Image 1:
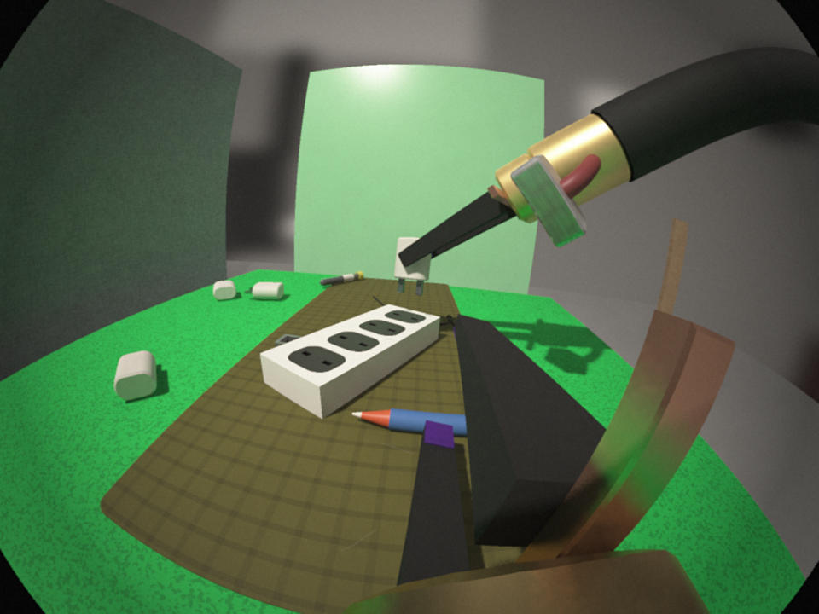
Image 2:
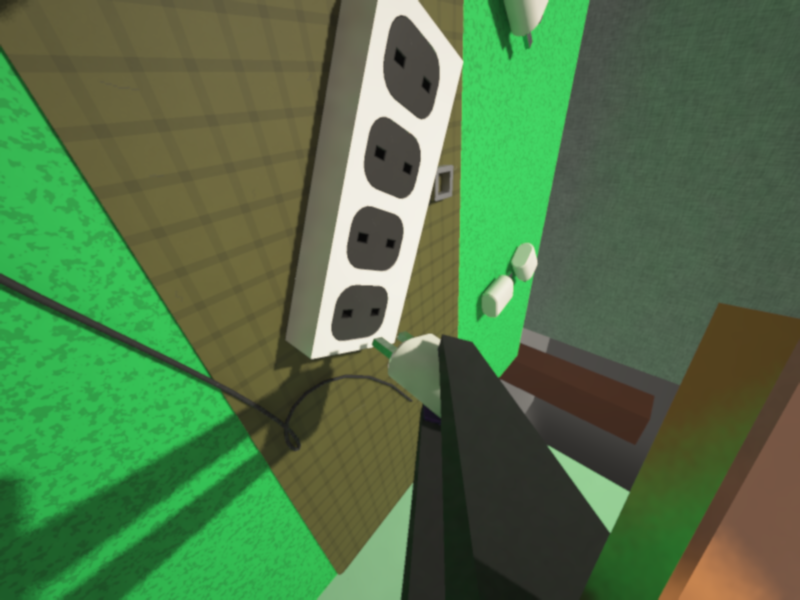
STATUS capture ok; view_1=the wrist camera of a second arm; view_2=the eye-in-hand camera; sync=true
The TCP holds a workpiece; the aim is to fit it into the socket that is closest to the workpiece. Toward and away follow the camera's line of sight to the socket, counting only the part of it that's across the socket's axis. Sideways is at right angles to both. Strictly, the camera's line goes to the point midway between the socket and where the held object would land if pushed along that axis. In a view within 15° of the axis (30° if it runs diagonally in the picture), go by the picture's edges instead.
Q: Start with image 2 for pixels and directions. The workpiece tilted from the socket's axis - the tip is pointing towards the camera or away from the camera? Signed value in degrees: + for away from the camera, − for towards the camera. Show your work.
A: If it were straight, the workpiece would be seen about 55° from end-on
It's seen about 63° from end-on
Its rear end leans 63 - 55 = 8° away from the camera, so its tip points towards the camera
Answer: -8
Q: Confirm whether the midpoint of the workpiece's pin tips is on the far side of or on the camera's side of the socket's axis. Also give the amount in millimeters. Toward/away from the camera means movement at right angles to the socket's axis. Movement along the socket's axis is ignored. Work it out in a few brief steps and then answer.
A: Image 2: tip at (389, 337), socket at (362, 312)
Image 1: tip at (409, 293), socket at (405, 316)
Let g be the gap along the axis, d the offset away from image 2's camera, and s the offset downward in image 2
s ≈ 5.2 mm
In image 2 it looks 18.6 mm out along the axis: 0.74 g + 0.67 d - 0.01 s = 18.6
In image 1 it looks 2.8 mm across the axis (right is positive): -0.62 d + 0.79 s = 2.8
Solving: g = 23.3 mm, d = 2.1 mm
Answer: far side, 2.1 mm
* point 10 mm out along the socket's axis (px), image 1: (406, 307)
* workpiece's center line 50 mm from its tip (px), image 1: (414, 246)
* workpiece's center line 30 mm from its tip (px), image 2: (433, 369)
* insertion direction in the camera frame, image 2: [-0.75, -0.31, 0.58]
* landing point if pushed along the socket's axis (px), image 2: (360, 322)
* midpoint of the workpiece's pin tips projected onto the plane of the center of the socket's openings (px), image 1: (408, 315)
